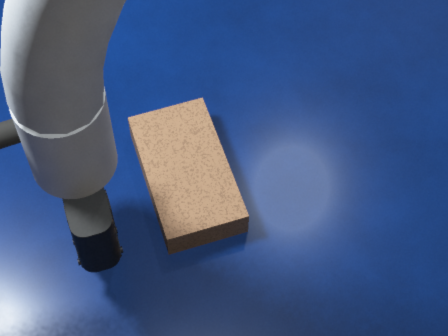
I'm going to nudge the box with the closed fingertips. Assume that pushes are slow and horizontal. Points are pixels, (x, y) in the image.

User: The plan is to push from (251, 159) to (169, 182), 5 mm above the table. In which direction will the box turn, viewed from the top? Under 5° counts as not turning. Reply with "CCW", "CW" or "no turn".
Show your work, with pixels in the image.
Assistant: In the image, it goes mostly left.
The center of mass is at (186, 173).
The push's line passes through the center of mass.
Pushing left, through the center of mass, slides it with almost no turn.
Answer: no turn
